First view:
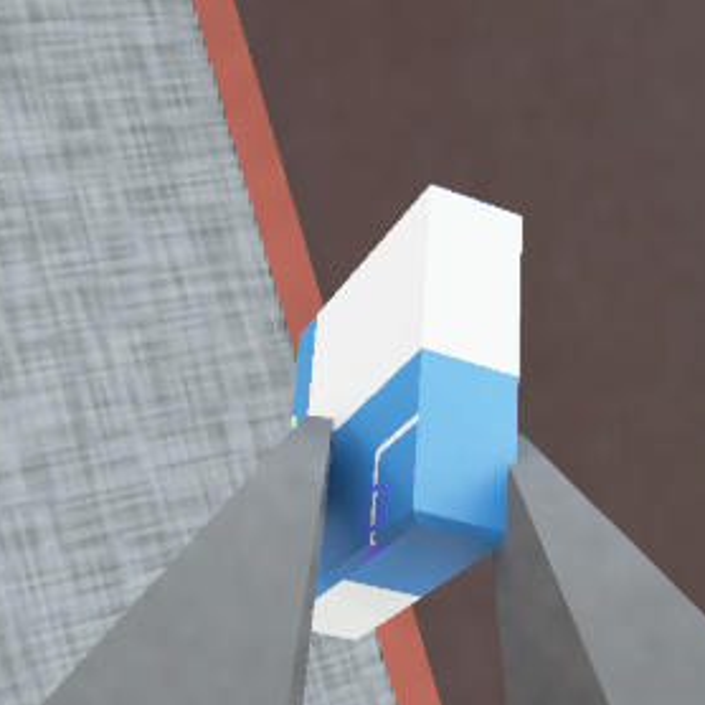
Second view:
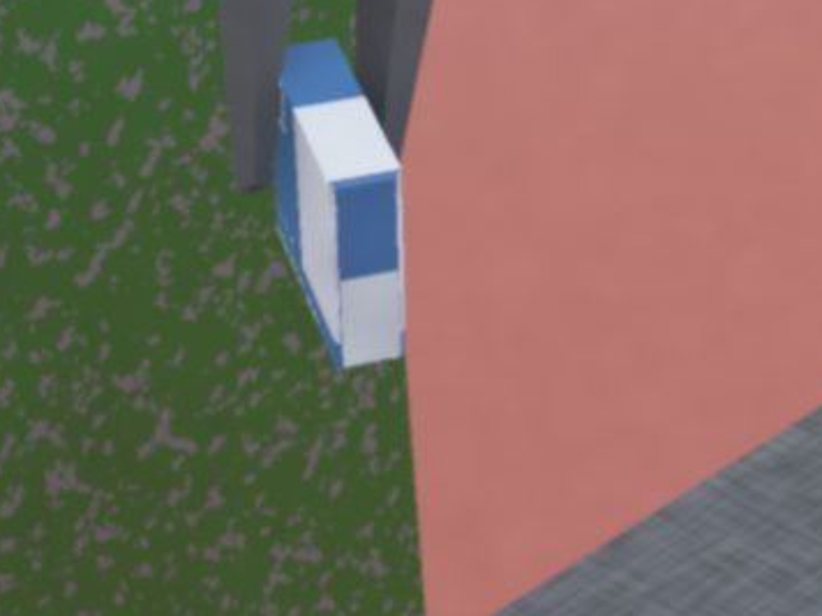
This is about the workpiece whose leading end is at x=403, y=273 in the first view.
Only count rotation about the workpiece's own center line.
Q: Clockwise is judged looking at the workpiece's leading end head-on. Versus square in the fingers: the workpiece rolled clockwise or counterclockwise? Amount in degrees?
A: counterclockwise, 22°

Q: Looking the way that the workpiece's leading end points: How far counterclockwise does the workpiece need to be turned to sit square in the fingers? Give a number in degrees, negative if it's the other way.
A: 22

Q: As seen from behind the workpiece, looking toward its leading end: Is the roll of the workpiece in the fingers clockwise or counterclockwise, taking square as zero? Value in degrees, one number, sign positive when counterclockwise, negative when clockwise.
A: -22

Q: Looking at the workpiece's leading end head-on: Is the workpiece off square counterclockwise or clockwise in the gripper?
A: counterclockwise
